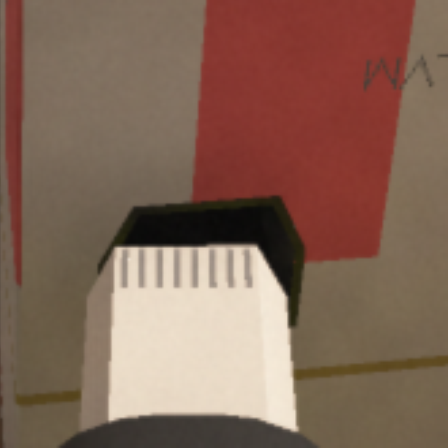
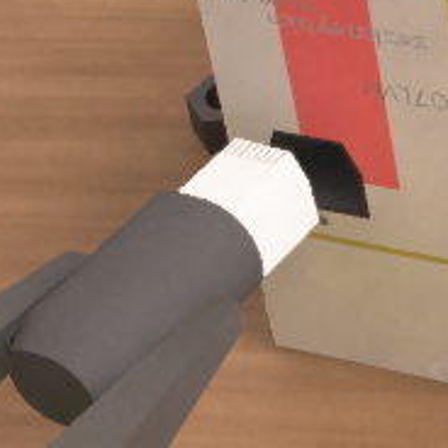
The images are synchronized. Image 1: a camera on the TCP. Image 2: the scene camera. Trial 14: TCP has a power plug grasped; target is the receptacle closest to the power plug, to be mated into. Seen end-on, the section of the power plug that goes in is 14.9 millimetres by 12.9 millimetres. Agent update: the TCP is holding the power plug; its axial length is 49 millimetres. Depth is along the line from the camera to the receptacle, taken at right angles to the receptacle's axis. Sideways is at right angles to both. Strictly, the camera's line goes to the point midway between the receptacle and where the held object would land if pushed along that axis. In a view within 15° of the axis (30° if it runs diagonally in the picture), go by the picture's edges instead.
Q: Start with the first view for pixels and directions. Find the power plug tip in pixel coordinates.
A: [186, 305]

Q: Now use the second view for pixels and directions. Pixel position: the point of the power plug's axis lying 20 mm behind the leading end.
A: [189, 258]

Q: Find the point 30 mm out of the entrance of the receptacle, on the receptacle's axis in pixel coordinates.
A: [218, 301]

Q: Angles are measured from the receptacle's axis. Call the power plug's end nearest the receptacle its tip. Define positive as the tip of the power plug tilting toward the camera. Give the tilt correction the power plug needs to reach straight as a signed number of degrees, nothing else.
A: -5

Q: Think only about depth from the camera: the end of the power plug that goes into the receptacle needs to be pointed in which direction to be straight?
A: Away from the camera

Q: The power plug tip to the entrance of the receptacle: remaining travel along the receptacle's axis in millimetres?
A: 7.2 mm

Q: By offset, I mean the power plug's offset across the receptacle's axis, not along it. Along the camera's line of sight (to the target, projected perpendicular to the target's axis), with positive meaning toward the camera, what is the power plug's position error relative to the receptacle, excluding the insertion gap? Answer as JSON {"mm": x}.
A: {"mm": 2.1}

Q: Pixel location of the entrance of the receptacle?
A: [315, 173]

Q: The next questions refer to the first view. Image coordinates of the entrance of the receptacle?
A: [201, 269]

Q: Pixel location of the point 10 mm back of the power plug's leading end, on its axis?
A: [188, 424]

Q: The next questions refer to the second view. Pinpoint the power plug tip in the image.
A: [272, 177]

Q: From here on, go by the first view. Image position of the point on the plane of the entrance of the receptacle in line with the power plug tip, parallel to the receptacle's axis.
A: [171, 231]

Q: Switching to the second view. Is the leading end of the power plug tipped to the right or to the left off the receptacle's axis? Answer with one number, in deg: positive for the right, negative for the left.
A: 7

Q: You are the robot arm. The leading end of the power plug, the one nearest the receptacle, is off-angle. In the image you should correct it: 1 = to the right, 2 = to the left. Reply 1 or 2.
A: 2

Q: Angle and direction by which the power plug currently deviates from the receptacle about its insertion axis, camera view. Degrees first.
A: 4° counterclockwise

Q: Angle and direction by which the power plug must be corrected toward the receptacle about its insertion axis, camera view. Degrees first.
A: 4° clockwise

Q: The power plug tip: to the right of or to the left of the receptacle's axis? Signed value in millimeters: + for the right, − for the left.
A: -4.9

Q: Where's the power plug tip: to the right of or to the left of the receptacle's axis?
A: left

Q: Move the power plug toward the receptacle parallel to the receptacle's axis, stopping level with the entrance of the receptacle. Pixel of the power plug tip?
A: [295, 148]

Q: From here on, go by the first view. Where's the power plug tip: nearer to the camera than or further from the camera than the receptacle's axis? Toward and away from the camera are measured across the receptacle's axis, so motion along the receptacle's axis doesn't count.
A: nearer

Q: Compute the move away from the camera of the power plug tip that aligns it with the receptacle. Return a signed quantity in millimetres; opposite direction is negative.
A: 5.0
